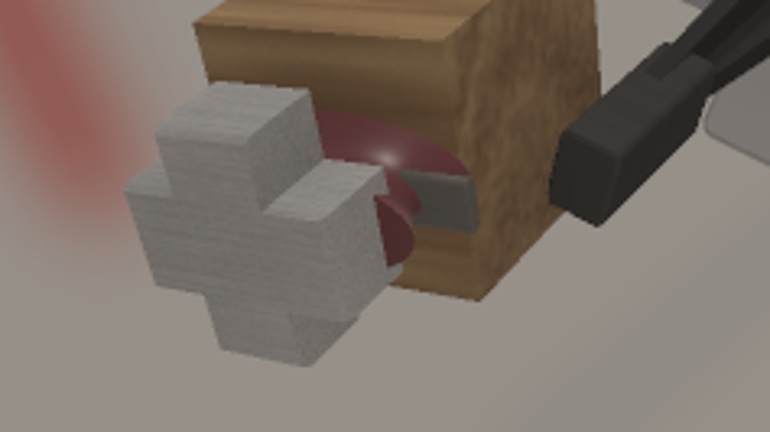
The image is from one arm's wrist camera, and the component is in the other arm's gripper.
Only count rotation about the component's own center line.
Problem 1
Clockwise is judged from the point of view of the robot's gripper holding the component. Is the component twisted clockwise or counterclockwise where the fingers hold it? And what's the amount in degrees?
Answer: 19.7 degrees clockwise
